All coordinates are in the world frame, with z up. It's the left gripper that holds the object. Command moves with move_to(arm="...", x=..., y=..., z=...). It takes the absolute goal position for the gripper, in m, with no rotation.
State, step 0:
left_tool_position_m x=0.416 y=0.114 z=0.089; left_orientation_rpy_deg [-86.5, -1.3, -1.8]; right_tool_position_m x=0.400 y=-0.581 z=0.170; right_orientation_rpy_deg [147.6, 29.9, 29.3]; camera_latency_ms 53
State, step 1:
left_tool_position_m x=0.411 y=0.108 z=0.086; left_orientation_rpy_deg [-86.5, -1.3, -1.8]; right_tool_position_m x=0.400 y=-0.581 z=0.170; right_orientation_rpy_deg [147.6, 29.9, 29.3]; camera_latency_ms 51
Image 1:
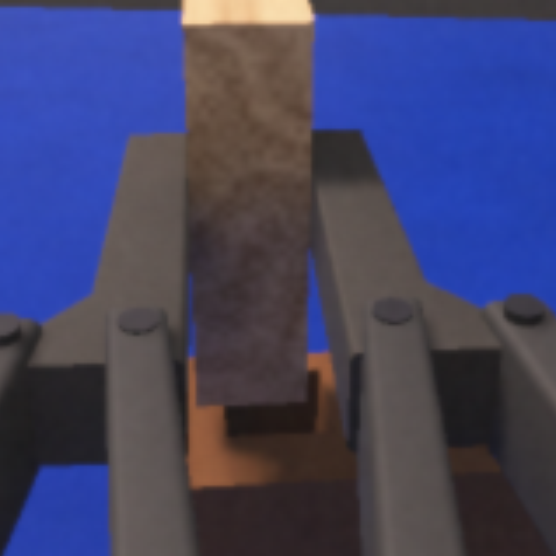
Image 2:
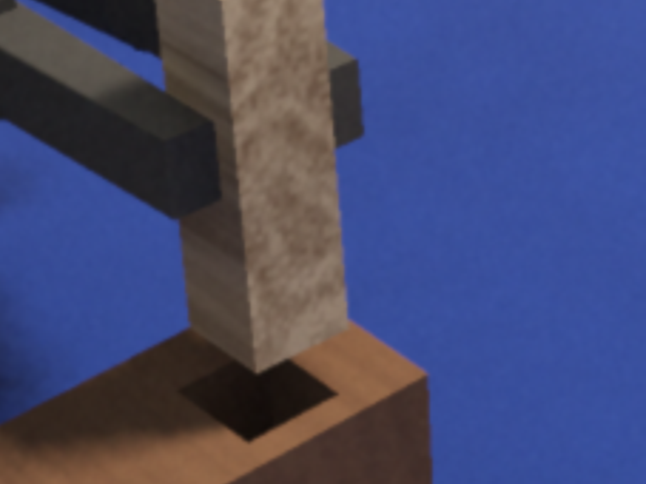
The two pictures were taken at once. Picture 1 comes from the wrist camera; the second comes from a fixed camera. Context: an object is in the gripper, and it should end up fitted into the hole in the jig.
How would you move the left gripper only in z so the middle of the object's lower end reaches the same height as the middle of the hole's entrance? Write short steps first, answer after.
Now at x=0.411 y=0.108 z=0.086
Move by x=0.000 y=0.000 z=-0.009
x: 0.411 + 0.000 = 0.411
y: 0.108 + 0.000 = 0.108
z: 0.086 - 0.009 = 0.077
Answer: move_to(arm="left", x=0.411, y=0.108, z=0.077)
